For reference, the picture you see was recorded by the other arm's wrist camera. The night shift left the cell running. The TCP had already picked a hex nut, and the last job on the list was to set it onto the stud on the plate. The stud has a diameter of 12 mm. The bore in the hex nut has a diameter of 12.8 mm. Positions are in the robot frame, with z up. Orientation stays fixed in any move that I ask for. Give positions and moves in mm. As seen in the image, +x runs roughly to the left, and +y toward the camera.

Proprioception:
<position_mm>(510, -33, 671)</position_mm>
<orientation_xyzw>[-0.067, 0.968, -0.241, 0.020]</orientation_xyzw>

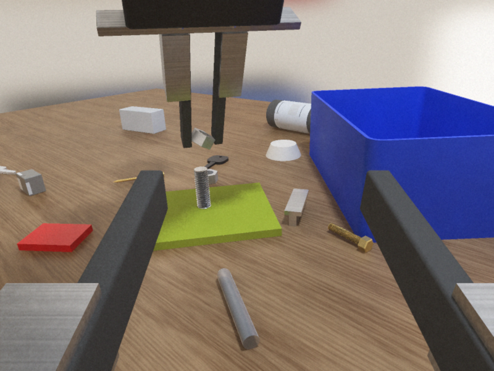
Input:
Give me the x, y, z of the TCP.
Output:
(510, -33, 671)

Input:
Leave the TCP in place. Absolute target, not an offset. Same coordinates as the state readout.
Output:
(510, -33, 671)
